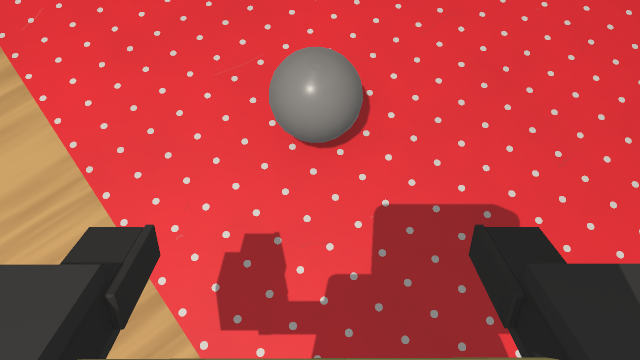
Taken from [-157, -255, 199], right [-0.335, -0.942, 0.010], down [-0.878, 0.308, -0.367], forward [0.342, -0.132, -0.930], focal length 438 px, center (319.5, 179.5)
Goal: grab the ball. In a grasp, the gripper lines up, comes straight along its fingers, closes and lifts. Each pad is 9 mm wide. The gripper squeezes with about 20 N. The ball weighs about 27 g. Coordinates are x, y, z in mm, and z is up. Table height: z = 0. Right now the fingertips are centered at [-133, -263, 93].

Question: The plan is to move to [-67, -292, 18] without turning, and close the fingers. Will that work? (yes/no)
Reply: no
